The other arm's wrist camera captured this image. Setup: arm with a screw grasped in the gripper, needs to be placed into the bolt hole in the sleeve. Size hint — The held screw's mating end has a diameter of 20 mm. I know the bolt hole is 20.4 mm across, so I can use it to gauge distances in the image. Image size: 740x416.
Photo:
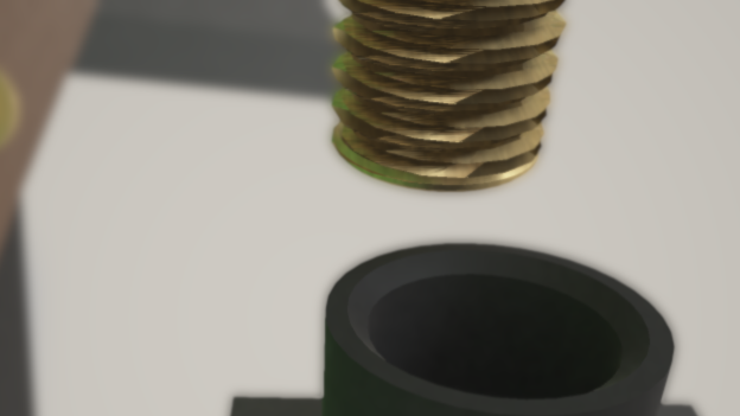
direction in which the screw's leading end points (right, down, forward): [-0.02, 0.80, 0.59]
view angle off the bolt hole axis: 61°
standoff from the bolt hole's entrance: 8 mm
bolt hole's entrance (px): (494, 312)
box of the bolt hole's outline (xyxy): [368, 257, 626, 384]
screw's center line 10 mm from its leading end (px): (446, 40)
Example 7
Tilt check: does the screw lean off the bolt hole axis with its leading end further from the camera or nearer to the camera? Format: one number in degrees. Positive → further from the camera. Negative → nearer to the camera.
+6
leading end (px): (434, 148)
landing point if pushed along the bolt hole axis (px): (427, 228)
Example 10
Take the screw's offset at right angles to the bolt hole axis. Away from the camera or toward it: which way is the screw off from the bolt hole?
away
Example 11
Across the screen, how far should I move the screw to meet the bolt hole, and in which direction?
7 mm to the right
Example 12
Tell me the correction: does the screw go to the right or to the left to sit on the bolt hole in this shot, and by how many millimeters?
To the right, 7 millimeters
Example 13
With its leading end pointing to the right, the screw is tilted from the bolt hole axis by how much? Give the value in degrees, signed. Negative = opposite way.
-1
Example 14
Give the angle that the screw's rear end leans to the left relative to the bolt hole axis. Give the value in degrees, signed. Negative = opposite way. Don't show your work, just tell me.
-1
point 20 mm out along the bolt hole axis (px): (532, 57)
